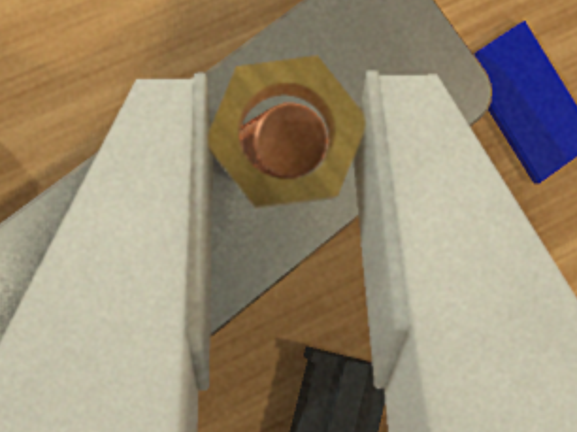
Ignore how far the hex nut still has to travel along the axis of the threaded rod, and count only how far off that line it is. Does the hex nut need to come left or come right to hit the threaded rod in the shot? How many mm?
Right, 2.2 mm

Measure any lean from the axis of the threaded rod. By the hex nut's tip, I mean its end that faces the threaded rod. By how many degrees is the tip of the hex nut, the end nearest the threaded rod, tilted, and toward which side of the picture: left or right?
11° to the right

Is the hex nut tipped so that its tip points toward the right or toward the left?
Its tip points toward the right.

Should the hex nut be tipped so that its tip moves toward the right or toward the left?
Its tip should move toward the left.
